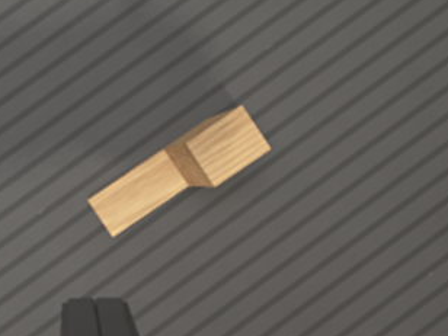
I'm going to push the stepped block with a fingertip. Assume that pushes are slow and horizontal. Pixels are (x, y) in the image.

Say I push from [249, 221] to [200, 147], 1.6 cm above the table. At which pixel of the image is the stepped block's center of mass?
[194, 158]

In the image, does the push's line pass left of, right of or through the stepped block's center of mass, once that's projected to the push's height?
Right of it

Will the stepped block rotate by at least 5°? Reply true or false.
true
